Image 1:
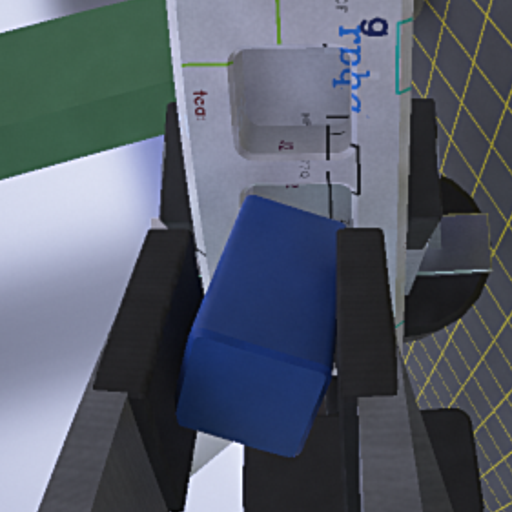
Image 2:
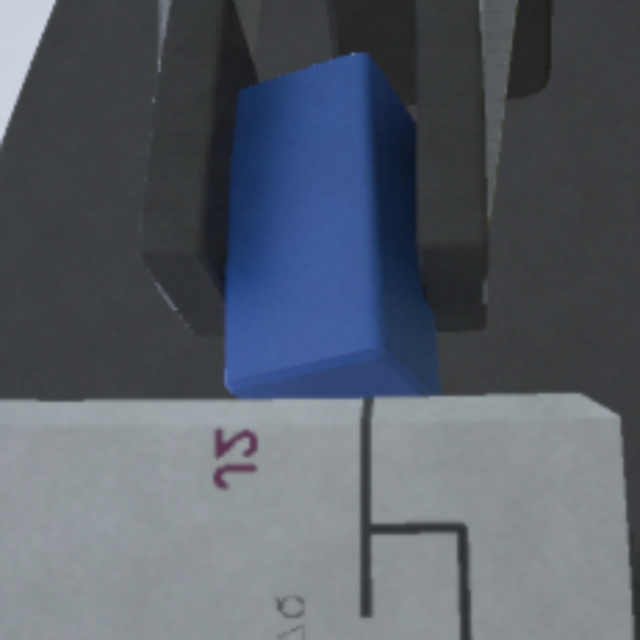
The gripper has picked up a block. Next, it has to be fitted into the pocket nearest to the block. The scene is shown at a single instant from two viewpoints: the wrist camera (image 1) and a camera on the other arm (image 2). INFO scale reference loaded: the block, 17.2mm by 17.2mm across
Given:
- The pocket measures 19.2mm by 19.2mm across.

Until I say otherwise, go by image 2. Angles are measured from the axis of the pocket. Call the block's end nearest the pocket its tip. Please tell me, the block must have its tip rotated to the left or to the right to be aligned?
To the left.
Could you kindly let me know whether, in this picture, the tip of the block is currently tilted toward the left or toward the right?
The tip is tilted toward the right.
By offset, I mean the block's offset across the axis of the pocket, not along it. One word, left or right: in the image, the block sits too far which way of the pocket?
left
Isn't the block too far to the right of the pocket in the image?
No
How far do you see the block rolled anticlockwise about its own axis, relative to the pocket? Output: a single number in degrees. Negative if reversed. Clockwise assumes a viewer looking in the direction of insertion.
-18
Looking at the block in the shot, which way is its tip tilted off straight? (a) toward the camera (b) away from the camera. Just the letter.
a
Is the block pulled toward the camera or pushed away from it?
pushed
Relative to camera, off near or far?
Far
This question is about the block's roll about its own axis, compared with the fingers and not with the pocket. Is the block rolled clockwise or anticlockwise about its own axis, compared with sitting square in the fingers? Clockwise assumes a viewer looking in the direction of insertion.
Clockwise
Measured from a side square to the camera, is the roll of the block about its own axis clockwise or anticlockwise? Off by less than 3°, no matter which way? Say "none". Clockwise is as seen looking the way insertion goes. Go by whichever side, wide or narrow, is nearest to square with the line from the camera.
Clockwise
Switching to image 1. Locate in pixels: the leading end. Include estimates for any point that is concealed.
(284, 250)
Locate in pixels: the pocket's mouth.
(300, 232)
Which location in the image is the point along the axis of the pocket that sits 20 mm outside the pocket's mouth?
(295, 304)
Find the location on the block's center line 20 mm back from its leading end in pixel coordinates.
(266, 322)
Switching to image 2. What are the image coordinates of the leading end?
(337, 402)
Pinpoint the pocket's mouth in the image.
(349, 511)
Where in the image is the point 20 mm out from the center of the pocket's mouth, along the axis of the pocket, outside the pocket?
(351, 308)
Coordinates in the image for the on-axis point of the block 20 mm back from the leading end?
(330, 230)
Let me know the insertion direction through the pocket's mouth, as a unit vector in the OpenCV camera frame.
[0.04, 0.93, -0.36]
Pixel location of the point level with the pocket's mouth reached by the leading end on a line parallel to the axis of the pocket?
(336, 519)
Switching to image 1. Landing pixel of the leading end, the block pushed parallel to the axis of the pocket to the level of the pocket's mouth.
(288, 210)
